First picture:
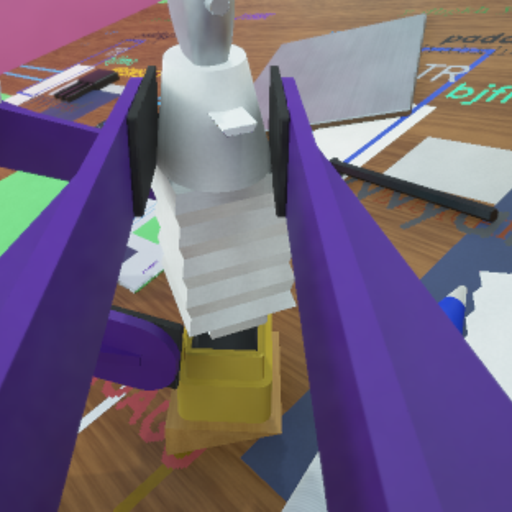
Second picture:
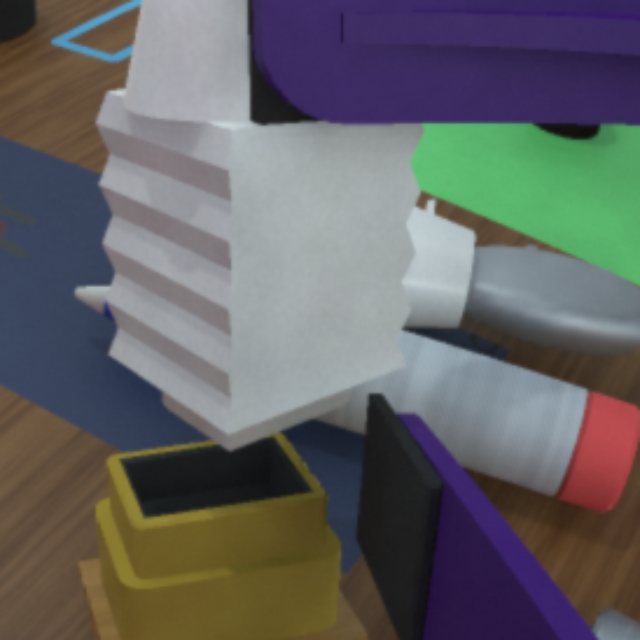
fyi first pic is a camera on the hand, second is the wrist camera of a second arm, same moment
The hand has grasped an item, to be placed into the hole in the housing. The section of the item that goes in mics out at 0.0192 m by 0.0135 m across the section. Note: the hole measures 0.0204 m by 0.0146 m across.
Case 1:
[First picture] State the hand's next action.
Tilt the item's back end 4° to the right, pivoting on its tip. Turn it 21° clockwise, as seen from its back end. Shift the item 5.8 mm away from the viewer. Then push it straight in.

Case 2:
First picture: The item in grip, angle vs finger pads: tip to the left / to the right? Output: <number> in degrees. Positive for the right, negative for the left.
4

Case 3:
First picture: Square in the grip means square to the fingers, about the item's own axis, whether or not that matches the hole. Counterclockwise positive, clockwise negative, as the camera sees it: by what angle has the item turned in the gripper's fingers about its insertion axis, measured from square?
19°

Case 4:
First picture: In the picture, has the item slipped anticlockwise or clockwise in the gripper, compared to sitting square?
anticlockwise
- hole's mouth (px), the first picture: (226, 317)
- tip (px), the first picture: (226, 305)
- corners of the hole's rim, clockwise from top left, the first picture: (202, 290), (256, 292), (255, 348), (193, 346)
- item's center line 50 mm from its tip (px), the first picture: (209, 112)
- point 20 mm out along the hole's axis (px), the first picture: (226, 251)
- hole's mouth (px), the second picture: (213, 474)
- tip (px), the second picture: (255, 406)
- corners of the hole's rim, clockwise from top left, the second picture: (124, 460), (271, 438), (307, 490), (147, 515)
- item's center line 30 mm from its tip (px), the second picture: (259, 177)
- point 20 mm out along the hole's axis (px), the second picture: (210, 329)
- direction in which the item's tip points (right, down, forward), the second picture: [0.04, 0.83, 0.55]
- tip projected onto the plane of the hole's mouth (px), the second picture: (255, 467)
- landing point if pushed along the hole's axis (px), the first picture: (226, 334)
